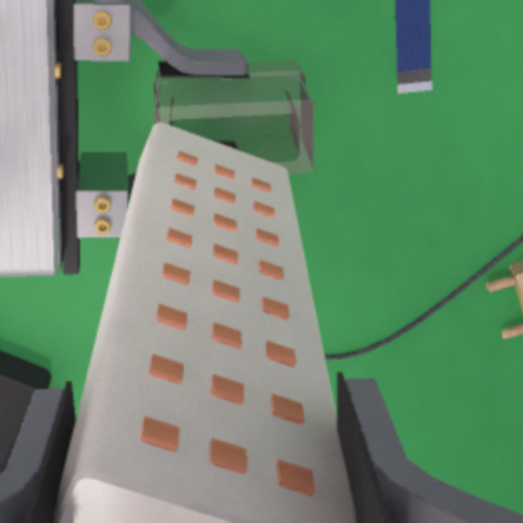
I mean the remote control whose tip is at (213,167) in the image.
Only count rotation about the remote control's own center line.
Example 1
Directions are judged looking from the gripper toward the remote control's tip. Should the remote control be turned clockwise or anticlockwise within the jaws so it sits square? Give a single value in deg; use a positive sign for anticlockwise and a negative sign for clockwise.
+24
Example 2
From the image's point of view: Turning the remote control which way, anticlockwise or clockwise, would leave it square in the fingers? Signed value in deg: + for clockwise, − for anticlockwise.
-24
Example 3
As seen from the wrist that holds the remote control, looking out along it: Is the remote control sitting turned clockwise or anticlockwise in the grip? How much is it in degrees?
clockwise, 24°
